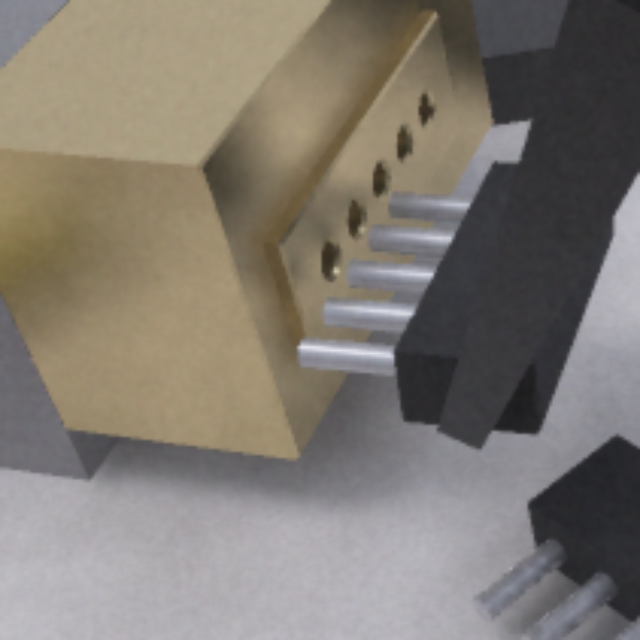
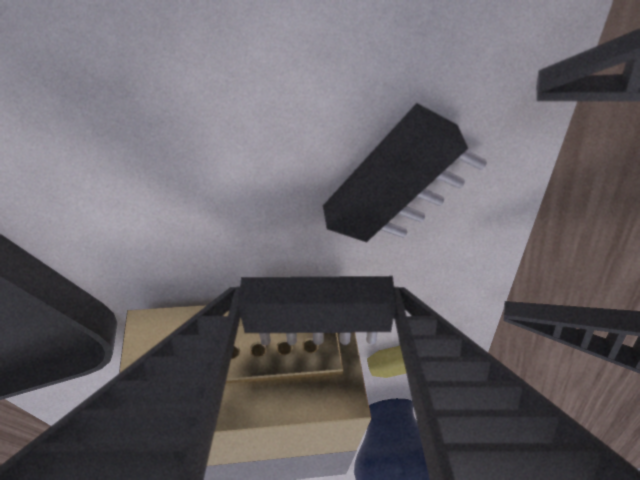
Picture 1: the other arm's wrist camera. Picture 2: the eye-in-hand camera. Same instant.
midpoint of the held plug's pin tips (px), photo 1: [351, 273]
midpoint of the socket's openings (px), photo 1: [381, 180]
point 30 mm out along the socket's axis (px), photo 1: [616, 201]
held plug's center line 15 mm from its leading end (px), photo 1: [478, 284]
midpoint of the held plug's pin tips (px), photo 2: [318, 340]
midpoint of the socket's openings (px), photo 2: [258, 349]
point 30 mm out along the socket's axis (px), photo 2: [256, 297]
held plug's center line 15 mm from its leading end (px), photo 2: [317, 313]
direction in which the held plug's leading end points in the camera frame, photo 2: [0.01, 0.66, 0.75]
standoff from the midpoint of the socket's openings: 3.5 mm
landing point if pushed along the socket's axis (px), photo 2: [317, 345]
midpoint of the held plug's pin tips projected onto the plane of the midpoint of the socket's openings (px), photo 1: [323, 270]

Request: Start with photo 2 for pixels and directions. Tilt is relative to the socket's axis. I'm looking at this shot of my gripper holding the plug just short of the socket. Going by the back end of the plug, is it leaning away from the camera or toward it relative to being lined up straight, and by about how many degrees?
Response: Away from the camera, 2°

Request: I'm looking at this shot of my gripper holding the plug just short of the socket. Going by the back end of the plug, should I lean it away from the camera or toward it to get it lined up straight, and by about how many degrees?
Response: Toward the camera, 2°

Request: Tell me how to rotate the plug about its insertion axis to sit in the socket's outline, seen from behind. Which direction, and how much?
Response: Counterclockwise, 7 degrees

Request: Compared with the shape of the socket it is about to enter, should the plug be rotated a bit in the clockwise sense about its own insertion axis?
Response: No

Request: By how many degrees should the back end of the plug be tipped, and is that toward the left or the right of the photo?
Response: 5°, toward the right.

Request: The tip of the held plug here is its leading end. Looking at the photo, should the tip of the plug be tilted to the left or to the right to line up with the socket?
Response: To the left.

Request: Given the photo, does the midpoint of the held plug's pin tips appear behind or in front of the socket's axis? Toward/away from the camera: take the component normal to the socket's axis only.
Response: behind

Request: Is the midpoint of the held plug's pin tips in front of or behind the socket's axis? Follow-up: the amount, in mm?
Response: 2.4 mm behind

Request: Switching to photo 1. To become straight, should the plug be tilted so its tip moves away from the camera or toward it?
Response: It should be tilted so its tip moves away from the camera.

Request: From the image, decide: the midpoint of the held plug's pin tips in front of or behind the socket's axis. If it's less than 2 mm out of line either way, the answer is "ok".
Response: in front

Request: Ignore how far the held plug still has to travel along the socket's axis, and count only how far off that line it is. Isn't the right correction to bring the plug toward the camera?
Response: No
